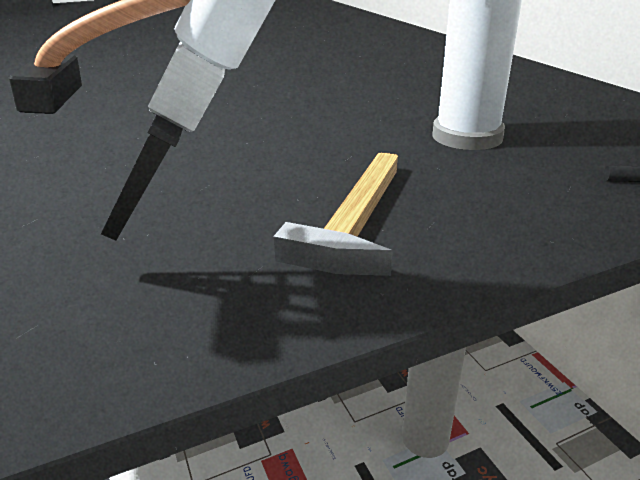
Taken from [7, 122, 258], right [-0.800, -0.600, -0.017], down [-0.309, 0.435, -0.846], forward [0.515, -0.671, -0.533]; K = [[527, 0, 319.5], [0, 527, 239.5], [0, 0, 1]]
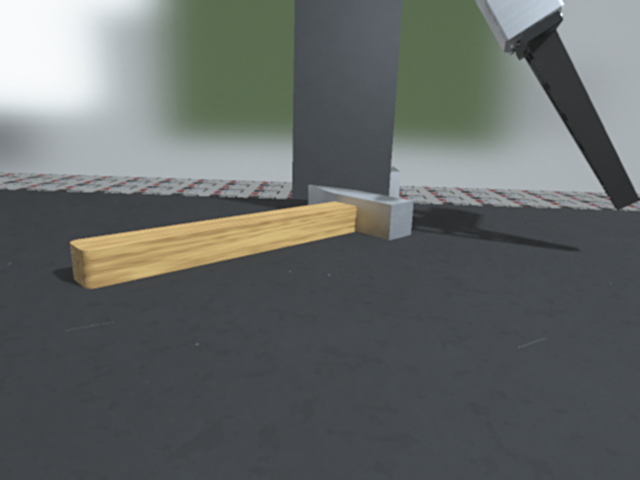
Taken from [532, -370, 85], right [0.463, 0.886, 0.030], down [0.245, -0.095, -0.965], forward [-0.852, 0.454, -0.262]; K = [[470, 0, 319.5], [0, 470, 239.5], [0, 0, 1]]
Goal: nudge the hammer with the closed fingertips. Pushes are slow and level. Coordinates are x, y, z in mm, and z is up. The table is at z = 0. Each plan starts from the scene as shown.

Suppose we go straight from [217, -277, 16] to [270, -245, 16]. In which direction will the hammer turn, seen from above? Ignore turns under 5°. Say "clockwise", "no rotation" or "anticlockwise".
anticlockwise

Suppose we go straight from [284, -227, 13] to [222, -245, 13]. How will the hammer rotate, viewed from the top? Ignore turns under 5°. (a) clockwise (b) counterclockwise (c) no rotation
a

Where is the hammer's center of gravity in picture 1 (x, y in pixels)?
[328, 242]

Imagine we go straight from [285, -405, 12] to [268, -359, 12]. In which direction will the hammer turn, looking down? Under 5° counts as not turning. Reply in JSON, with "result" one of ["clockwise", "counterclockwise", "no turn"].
{"result": "no turn"}

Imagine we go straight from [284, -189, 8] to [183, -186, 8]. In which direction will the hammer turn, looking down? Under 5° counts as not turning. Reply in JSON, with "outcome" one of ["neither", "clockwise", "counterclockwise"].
{"outcome": "clockwise"}

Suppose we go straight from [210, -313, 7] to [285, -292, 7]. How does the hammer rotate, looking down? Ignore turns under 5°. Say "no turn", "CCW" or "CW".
CCW

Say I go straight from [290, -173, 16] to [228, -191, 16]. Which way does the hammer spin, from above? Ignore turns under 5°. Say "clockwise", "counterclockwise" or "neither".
neither

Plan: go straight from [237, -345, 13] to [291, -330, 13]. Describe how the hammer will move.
It slides, and turns counterclockwise by about 15° (seen from above).

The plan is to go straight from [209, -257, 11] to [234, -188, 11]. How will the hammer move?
It slides, and turns counterclockwise by about 20° (seen from above).

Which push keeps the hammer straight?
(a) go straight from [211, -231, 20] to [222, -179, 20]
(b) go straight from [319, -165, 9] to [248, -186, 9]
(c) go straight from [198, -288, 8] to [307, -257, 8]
(b)

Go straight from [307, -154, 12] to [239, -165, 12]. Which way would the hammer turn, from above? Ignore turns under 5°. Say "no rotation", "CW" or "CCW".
CCW
